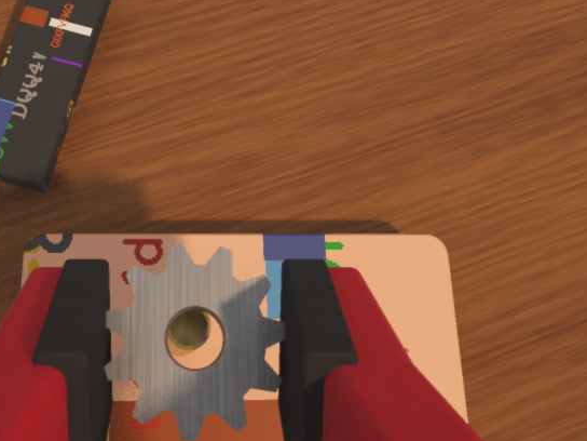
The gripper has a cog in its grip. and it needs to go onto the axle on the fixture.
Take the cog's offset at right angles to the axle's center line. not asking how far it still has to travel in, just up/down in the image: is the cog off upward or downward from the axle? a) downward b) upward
a
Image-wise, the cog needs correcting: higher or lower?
Higher
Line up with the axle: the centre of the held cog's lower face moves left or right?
left
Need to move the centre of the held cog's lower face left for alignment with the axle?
yes
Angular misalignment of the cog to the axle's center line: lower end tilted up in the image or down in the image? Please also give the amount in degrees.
up, 2 degrees
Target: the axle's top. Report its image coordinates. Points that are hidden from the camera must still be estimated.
x=188, y=326
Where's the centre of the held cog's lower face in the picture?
x=195, y=339
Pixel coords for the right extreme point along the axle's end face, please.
x=207, y=326
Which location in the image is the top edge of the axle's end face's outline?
x=188, y=306
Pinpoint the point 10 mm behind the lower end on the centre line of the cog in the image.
x=195, y=338
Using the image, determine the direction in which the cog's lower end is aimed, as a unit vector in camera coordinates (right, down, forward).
[0.00, 0.34, 0.94]
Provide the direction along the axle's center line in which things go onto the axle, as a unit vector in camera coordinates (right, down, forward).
[-0.04, 0.37, 0.93]
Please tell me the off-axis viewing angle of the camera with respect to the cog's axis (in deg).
1 degree
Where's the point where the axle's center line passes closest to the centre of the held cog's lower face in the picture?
x=189, y=325
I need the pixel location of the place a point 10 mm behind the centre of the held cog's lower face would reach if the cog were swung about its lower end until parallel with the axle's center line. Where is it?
x=198, y=336
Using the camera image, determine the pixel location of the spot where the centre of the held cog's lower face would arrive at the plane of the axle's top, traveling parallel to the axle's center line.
x=194, y=339
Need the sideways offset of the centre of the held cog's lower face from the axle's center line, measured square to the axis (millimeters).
2.3 mm
